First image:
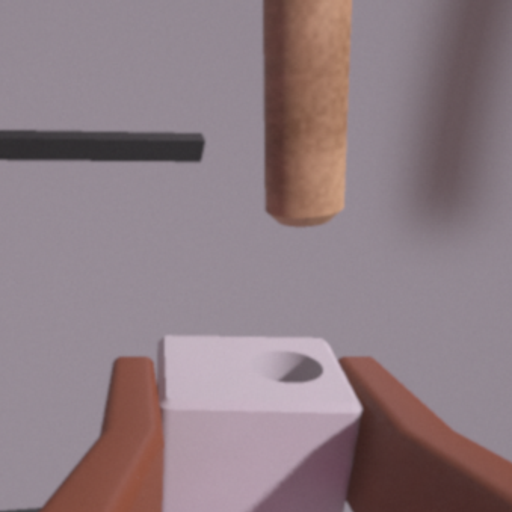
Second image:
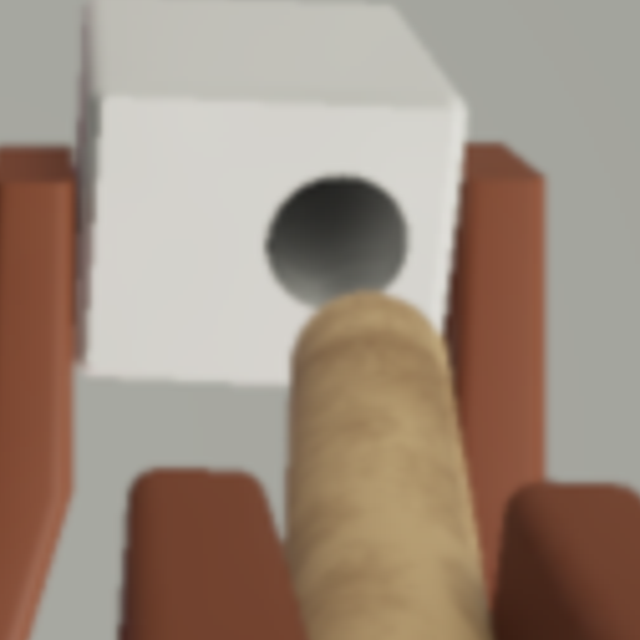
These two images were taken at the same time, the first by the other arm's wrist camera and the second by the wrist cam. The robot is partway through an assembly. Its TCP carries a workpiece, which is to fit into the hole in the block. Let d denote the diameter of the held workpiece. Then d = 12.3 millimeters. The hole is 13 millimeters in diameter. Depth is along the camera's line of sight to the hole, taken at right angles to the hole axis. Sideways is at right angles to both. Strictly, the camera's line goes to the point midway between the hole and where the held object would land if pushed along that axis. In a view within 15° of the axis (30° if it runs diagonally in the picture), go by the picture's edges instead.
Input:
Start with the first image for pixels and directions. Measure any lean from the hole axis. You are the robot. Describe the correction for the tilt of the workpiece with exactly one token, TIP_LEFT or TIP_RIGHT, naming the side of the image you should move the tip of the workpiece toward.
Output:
TIP_LEFT

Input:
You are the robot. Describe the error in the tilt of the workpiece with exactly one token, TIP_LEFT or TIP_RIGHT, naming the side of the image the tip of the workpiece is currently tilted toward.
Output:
TIP_RIGHT

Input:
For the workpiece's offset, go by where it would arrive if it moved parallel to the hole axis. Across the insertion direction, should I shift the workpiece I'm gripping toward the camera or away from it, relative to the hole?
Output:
I should shift it away from the camera.

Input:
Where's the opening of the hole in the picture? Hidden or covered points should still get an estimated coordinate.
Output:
[286, 366]

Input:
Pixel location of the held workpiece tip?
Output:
[303, 219]

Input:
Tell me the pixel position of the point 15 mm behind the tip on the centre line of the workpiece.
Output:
[305, 123]

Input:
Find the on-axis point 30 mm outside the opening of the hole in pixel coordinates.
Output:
[306, 201]

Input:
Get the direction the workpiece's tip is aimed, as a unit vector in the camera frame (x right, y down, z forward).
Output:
[0.10, 0.89, 0.43]

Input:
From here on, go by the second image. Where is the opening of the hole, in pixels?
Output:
[337, 243]

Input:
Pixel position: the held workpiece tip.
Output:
[367, 358]

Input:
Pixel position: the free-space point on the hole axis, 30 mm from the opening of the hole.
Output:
[378, 347]

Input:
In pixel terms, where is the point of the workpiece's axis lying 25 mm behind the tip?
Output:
[374, 466]

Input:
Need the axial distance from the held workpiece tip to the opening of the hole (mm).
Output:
27.5

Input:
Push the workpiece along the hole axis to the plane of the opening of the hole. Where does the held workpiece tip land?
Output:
[330, 262]

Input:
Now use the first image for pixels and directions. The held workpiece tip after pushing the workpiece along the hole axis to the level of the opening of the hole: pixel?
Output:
[285, 370]

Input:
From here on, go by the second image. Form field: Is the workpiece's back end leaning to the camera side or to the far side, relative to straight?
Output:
The back end leans 3° to the camera side.
